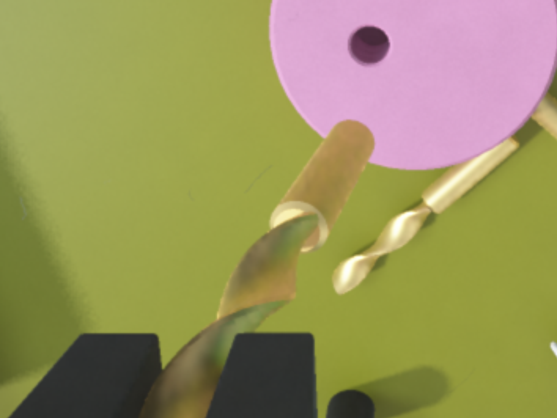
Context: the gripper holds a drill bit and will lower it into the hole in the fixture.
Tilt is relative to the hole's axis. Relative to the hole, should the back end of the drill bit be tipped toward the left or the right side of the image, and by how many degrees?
Toward the right side, 8.6 degrees
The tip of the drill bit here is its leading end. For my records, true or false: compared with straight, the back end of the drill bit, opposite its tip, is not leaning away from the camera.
False
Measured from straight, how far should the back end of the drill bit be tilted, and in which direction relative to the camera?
3.5°, toward the camera
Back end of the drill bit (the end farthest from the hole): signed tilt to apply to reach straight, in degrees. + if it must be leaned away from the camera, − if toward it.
-3.5°
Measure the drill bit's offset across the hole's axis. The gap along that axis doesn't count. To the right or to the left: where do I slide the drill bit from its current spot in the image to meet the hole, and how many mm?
To the left, 1.1 mm
